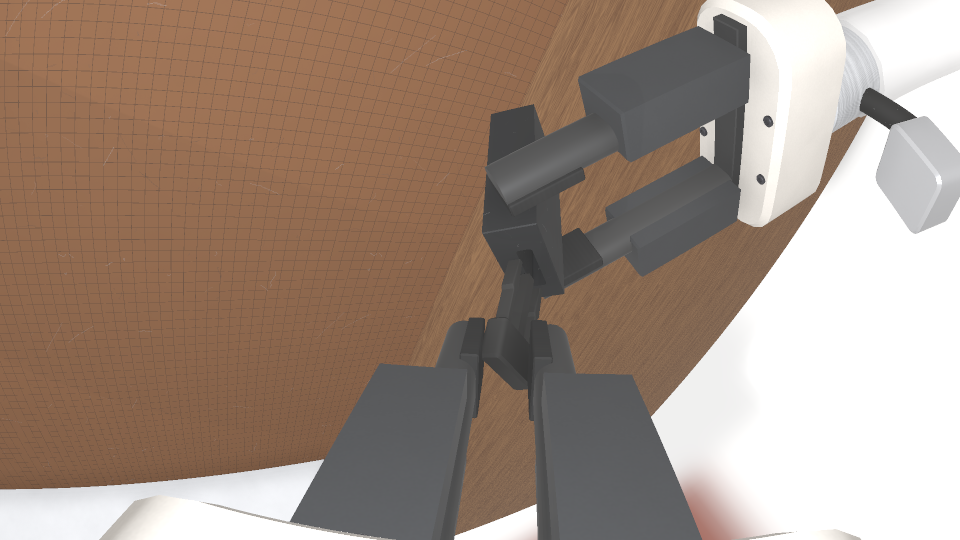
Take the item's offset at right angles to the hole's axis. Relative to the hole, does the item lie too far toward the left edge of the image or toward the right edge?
It lies too far toward the left edge.
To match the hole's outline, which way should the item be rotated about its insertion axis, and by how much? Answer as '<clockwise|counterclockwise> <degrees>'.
clockwise 9
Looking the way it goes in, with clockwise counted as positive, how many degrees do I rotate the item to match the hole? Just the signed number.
+9
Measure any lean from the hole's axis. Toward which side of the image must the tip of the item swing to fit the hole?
Left
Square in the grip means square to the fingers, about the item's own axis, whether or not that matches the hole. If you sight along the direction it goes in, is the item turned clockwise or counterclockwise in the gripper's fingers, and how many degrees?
Counterclockwise, 28 degrees
